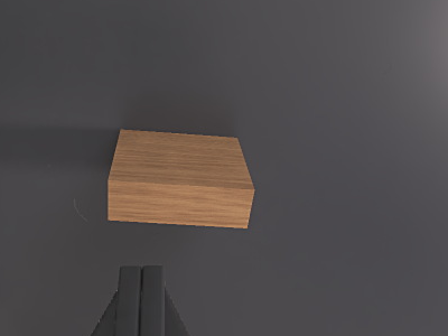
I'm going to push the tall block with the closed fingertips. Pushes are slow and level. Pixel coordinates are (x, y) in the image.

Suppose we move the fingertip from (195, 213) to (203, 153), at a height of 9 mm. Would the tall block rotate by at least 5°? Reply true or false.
true
